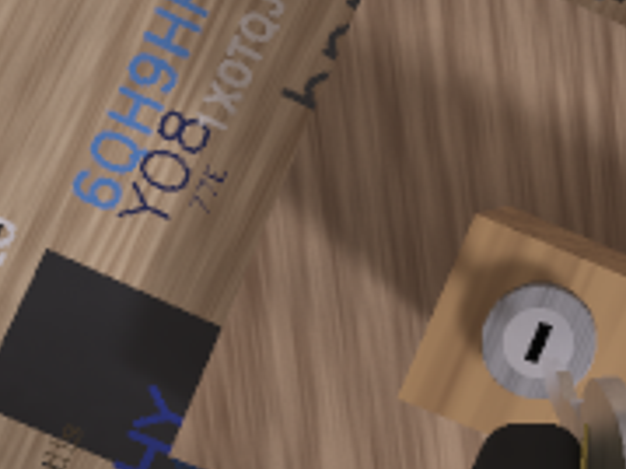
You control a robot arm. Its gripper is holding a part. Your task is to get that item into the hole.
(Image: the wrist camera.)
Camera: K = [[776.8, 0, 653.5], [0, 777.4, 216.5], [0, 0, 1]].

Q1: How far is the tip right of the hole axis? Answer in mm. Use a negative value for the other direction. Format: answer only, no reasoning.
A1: 2.6

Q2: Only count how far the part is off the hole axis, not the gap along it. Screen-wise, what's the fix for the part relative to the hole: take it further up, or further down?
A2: Take it further up on the screen.

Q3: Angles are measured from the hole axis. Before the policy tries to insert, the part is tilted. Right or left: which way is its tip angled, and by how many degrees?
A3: Left, 13 degrees

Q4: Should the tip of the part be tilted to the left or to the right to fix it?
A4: The tip should be tilted to the right.

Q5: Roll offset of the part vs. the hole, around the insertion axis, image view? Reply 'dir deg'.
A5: ccw 22

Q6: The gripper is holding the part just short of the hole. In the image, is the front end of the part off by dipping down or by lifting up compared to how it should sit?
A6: up

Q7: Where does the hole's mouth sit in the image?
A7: (538, 342)

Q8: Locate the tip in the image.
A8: (549, 363)

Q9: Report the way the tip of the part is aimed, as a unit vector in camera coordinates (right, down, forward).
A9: [-0.29, -0.16, 0.94]

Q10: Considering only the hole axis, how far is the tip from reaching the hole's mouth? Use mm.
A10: Hard to tell when looking along the axis: probably 0 to 12 mm. A look from the side would settle it.

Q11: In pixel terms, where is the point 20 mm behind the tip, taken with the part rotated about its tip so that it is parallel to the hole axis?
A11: (540, 393)

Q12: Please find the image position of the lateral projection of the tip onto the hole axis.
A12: (534, 352)

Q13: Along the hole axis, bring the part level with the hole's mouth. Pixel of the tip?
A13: (552, 352)
